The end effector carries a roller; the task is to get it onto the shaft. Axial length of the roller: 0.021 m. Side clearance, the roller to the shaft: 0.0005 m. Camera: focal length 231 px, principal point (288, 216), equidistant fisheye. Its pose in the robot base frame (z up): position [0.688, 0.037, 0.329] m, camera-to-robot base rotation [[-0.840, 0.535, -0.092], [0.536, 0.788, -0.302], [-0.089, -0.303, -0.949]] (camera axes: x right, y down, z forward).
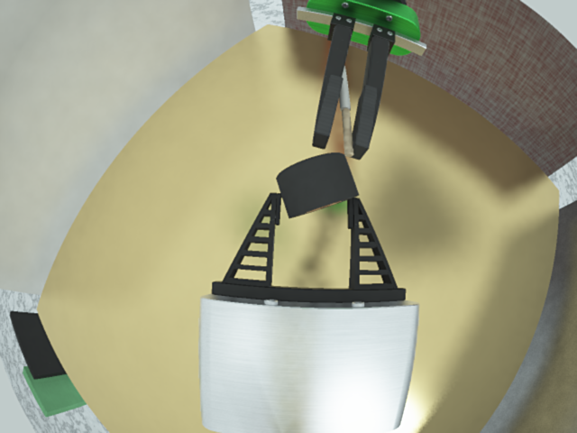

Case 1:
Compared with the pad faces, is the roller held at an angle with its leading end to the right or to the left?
Left
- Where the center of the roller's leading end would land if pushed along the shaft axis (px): (310, 152)

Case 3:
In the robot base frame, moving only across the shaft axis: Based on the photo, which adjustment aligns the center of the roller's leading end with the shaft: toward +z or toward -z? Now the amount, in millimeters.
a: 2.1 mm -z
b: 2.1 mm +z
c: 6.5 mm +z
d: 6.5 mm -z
a
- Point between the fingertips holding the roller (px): (315, 196)

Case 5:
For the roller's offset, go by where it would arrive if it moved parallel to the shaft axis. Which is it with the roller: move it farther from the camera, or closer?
Move it farther from the camera, 3.7 mm.
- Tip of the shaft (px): (349, 155)

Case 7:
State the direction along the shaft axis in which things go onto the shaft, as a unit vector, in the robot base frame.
[-0.59, -0.81, 0.06]
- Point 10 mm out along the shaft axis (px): (350, 173)
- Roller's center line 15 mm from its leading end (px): (320, 195)
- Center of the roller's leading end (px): (310, 166)
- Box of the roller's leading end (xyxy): [275, 151, 344, 179]
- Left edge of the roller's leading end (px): (276, 178)
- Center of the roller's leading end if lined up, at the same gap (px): (349, 169)

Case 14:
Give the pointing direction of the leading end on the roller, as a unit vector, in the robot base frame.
[-0.25, -0.93, 0.28]

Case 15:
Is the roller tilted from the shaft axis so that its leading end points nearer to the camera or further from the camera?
Nearer
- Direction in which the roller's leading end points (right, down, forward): [-0.31, -0.95, 0.04]
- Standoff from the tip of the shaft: 8.2 mm
